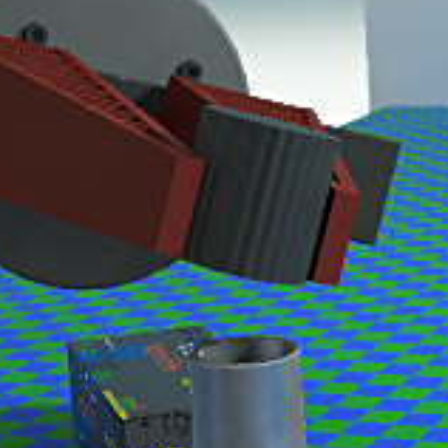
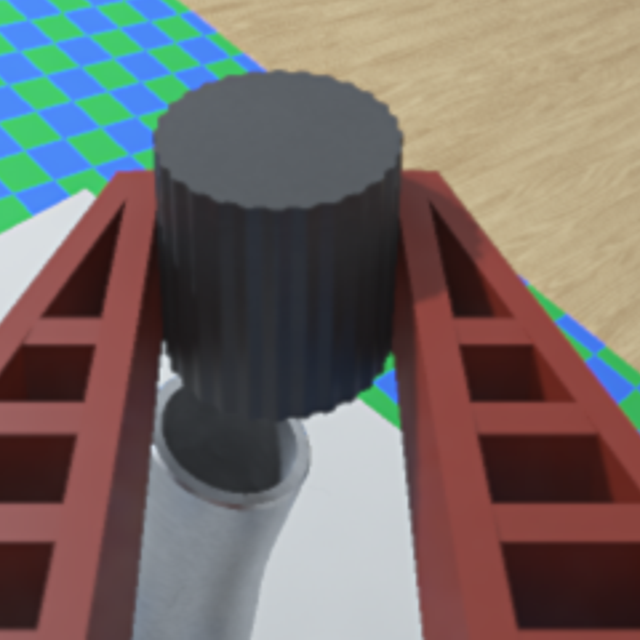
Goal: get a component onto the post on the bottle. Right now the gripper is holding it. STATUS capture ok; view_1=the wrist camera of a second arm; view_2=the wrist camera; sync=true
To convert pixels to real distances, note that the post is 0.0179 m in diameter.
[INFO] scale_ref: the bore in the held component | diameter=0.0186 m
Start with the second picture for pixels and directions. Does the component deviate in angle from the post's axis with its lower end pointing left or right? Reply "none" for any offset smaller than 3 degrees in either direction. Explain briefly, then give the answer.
Lower end at (277, 335)
20 mm back along its center line: (277, 166)
If it were straight, that would be at (344, 177)
The difference has a component of 65.8 px left
At about 11.04 px/mm, that's 65.8 / 11.04 = 6.0 mm
Its top leans asin(6.0 / 20) = 17° that way, so its lower end points right
=> right
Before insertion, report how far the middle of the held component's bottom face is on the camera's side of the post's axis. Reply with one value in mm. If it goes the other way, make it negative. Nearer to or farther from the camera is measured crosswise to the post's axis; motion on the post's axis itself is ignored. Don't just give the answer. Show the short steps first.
The second picture: lower end at (277, 335), post at (229, 433)
The first picture: lower end at (236, 266), post at (244, 350)
Let g be the gap along the axis, d the offset away from the second picture's camera, and s the offset to the right in the second picture
s ≈ 0.6 mm
In the second picture it looks 10.2 mm out along the axis: 0.7 g + 0.71 d = 10.2
In the first picture it looks 13.3 mm out along the axis: 0.97 g - 0.26 d - 0.01 s = 13.3
Solving: g = 13.9 mm, d = 0.7 mm
=> -0.7
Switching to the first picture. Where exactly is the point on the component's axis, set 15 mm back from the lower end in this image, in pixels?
(259, 174)
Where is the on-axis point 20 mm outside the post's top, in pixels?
(237, 227)
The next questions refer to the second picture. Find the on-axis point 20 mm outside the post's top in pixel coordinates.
(290, 291)
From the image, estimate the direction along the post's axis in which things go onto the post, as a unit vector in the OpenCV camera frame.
[-0.30, 0.84, 0.45]
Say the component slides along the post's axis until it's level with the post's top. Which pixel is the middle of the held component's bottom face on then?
(236, 431)
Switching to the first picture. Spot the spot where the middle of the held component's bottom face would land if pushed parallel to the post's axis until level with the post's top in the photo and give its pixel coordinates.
(240, 351)
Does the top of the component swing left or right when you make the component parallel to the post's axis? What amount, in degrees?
17 degrees left
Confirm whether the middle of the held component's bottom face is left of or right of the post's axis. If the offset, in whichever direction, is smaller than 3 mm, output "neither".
neither
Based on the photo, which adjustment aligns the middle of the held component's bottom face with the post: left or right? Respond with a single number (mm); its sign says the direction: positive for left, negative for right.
-0.6
